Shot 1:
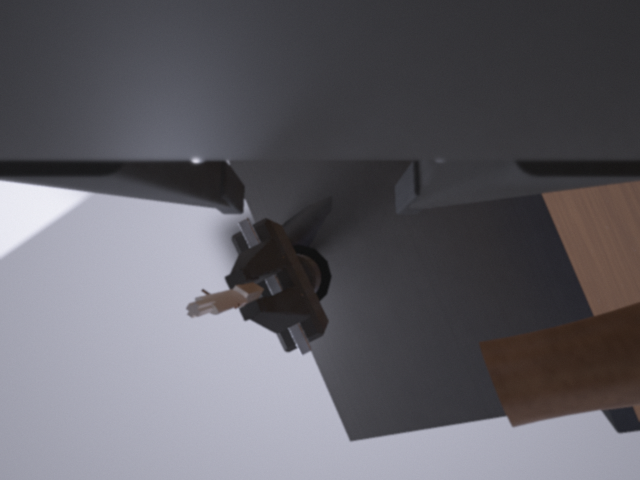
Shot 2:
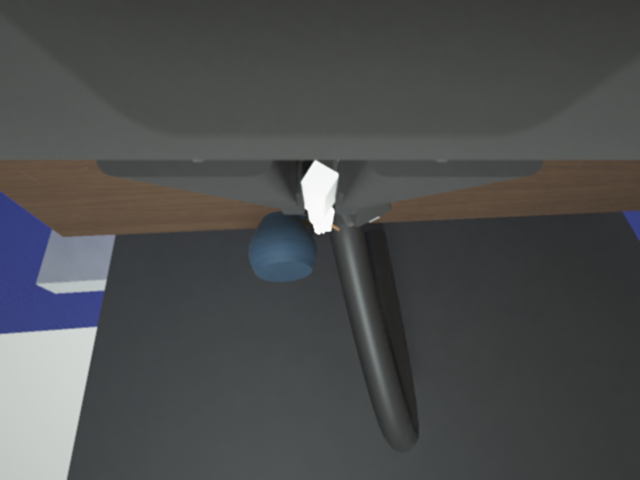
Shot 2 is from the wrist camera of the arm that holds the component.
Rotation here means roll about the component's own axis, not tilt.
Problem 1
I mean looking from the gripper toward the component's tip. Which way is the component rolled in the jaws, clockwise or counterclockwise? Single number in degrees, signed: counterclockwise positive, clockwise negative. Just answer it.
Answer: -31

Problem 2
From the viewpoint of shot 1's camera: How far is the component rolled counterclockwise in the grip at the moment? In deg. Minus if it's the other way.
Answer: +31

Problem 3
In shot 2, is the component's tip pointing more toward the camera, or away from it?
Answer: Away

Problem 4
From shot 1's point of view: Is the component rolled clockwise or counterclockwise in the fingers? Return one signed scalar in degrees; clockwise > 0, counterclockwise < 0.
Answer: -31
